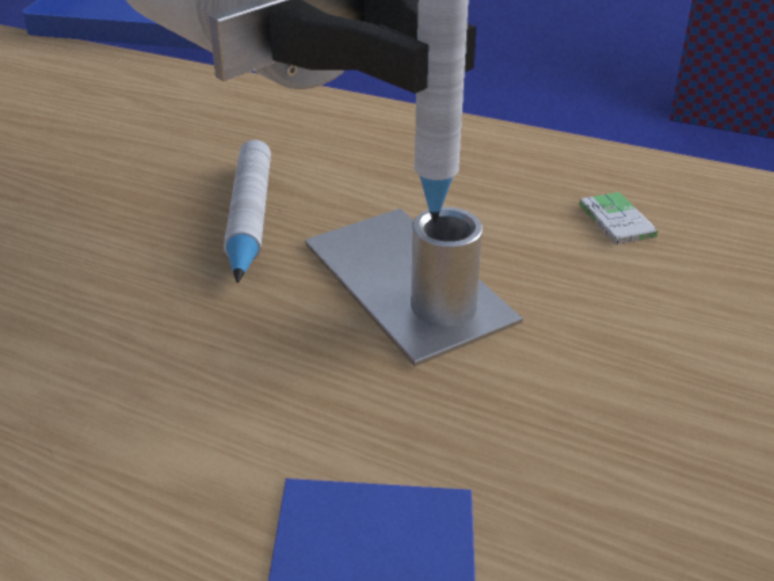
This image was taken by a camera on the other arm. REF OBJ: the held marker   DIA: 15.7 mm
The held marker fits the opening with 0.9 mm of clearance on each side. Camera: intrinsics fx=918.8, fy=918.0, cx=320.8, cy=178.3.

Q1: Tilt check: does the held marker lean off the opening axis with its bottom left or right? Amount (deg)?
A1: 0°

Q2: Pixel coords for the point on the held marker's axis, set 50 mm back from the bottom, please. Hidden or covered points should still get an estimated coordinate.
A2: (439, 100)

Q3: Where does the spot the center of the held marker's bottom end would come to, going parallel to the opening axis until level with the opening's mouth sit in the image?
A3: (434, 225)

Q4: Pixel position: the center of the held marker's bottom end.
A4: (434, 221)

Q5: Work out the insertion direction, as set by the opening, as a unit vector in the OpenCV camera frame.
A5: [0.03, 0.85, 0.53]

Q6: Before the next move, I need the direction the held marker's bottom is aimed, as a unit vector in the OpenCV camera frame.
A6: [0.03, 0.85, 0.53]

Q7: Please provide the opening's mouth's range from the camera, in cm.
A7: 34.3 cm

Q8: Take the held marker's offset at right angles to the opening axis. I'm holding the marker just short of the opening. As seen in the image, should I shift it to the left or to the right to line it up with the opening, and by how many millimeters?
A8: To the right, 4.8 mm

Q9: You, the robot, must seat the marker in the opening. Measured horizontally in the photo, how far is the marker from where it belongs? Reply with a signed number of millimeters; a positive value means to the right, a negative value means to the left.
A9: -4.8 mm

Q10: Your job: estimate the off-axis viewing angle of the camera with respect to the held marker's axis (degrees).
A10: 55°

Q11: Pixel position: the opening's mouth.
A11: (447, 225)
